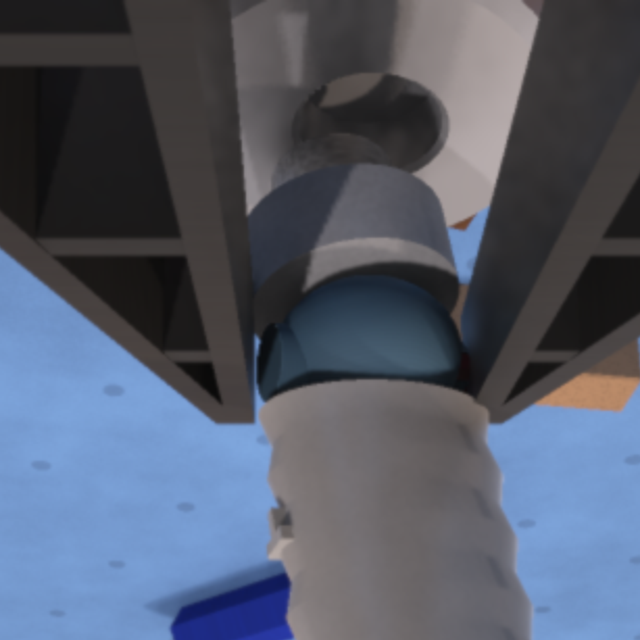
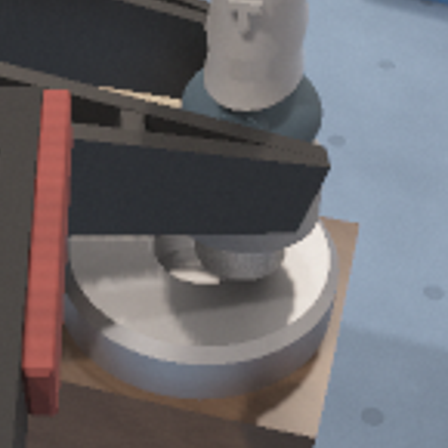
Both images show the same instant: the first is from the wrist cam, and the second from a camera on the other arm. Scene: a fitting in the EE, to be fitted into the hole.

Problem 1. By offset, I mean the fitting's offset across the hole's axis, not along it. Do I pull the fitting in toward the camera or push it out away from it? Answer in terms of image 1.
Pull it in toward the camera, 4.8 mm.
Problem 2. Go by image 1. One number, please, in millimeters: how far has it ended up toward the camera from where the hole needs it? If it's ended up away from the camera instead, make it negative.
-4.8 mm
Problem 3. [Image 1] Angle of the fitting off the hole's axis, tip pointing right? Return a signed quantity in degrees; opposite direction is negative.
-8
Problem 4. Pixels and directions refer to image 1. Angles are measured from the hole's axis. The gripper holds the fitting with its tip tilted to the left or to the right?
The tip is tilted to the left.
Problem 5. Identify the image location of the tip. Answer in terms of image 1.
[330, 174]
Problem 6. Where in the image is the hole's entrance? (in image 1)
[370, 130]
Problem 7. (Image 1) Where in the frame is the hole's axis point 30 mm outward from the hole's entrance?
[377, 365]
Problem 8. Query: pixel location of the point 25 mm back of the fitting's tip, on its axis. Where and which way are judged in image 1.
[366, 364]
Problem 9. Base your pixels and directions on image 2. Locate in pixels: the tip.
[240, 253]
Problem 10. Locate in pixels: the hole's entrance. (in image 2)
[203, 243]
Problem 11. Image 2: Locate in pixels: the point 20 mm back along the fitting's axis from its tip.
[249, 138]
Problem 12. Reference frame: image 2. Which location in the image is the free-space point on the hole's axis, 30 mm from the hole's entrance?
[216, 84]
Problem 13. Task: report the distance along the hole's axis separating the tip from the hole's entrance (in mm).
1.8 mm
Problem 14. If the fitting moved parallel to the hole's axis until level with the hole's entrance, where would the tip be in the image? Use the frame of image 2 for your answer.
[239, 261]
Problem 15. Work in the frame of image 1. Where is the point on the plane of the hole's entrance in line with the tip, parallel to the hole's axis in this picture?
[330, 162]
